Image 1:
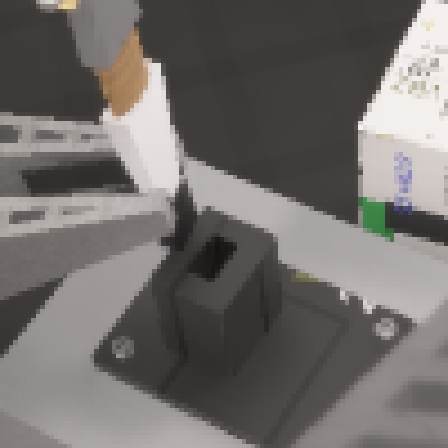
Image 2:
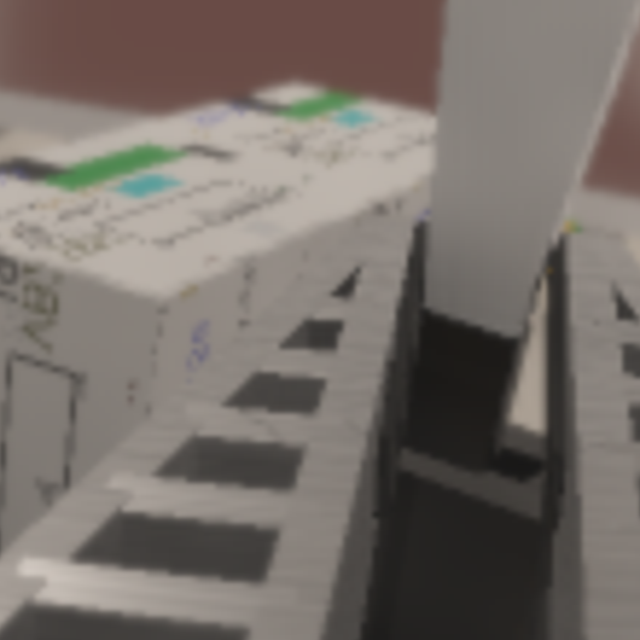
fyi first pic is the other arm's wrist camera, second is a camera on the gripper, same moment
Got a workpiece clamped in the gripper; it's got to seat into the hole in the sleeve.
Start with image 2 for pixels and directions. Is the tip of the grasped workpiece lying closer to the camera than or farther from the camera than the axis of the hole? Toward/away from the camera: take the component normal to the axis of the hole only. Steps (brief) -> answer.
Image 2: lower end at (441, 447), hole at (487, 454)
Image 1: lower end at (179, 231), hole at (213, 258)
Let g be the gap along the axis, d the offset away from image 2's camera, and s the offset to the right in image 2
s ≈ -3.9 mm
In image 2 it looks -0.1 mm out along the axis: 0.92 g + 0.38 d + 0.01 s = -0.1
In image 1 it looks -5.5 mm across the axis (right is positive): 0.97 d - 0.26 s = -5.5
Solving: g = 2.7 mm, d = -6.7 mm
Answer: closer
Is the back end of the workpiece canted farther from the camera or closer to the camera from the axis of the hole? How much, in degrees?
closer, 5°
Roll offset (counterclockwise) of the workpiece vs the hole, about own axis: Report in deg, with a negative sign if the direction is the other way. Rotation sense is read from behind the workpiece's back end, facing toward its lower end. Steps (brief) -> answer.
Across its lower end, its midline runs from (393, 430) to (489, 464)
Matched to the hole, that would run from (398, 427) to (486, 468)
So it's rolled about 11° counterclockwise
Answer: +11
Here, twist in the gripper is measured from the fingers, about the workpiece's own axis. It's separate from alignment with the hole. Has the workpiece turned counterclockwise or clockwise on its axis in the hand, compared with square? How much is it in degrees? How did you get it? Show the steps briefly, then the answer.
Across its lower end, its midline runs from (393, 430) to (489, 464)
Square in the fingers, that would run from (390, 436) to (492, 458)
So it's rolled about 16° clockwise
Answer: clockwise, 16°
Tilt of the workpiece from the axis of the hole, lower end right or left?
left
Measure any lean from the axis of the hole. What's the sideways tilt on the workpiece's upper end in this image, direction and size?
Right, 3°
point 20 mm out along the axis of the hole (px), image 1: (201, 189)
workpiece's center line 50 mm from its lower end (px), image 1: (117, 54)
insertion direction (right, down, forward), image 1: [-0.03, 0.63, 0.78]
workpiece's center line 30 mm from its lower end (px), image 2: (524, 95)
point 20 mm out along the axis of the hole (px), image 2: (527, 230)
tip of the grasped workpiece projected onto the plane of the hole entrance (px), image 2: (436, 478)
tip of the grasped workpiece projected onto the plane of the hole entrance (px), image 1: (181, 240)
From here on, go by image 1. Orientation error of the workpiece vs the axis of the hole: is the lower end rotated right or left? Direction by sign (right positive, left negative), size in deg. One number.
+6
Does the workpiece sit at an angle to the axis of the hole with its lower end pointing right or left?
right
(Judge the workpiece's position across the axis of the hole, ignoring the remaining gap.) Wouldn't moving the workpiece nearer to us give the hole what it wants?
Yes
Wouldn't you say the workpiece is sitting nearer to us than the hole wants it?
No
